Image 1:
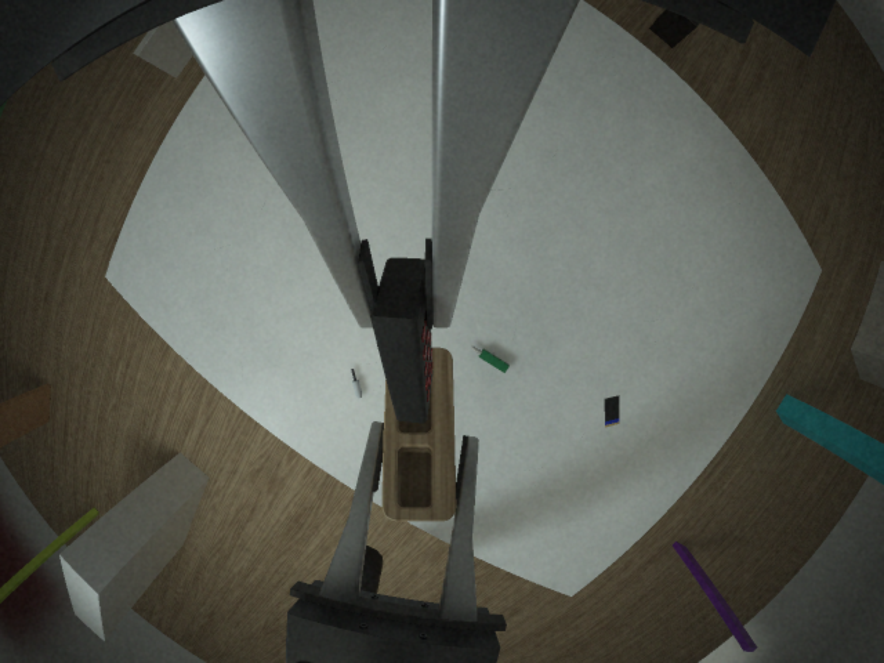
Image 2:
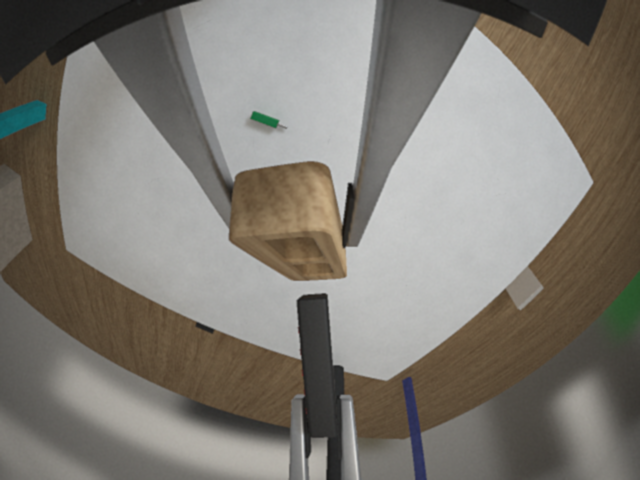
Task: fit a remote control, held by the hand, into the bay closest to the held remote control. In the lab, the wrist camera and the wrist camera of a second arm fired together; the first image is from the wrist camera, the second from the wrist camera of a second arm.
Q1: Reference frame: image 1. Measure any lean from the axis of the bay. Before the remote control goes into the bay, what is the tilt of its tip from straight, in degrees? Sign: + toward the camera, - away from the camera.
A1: +10°
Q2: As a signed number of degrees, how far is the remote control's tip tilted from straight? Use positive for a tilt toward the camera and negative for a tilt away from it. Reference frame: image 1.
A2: +10°
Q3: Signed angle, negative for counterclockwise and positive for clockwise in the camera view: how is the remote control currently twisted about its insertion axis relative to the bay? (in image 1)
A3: 6°
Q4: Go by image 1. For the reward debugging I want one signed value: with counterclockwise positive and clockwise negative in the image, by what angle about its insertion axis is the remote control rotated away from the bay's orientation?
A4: -6°
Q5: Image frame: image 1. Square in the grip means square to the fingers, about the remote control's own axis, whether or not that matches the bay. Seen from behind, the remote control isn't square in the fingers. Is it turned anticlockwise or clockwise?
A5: clockwise
